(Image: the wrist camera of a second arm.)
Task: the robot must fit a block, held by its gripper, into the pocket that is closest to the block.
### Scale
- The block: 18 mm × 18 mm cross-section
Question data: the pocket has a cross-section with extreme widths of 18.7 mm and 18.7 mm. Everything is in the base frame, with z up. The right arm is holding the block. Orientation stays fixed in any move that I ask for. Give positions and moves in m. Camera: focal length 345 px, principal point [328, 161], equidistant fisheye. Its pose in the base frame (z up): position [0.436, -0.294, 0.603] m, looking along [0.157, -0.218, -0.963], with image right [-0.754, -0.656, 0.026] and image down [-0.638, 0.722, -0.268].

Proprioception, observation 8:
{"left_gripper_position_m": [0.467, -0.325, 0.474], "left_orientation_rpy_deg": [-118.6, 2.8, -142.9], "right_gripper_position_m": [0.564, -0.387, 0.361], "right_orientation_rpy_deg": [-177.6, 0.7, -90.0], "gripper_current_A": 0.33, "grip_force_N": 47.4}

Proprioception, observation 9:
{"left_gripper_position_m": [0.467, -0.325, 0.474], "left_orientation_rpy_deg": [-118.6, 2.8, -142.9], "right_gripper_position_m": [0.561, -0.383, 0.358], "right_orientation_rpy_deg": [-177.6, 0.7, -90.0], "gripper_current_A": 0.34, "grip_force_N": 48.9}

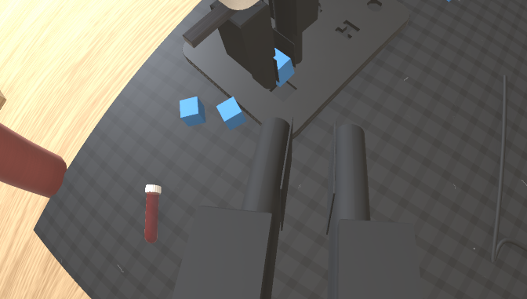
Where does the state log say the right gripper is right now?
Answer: [0.561, -0.383, 0.358]
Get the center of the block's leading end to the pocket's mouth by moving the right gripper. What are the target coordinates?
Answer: [0.561, -0.383, 0.330]
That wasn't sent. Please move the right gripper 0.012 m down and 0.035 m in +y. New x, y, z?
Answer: [0.561, -0.348, 0.346]
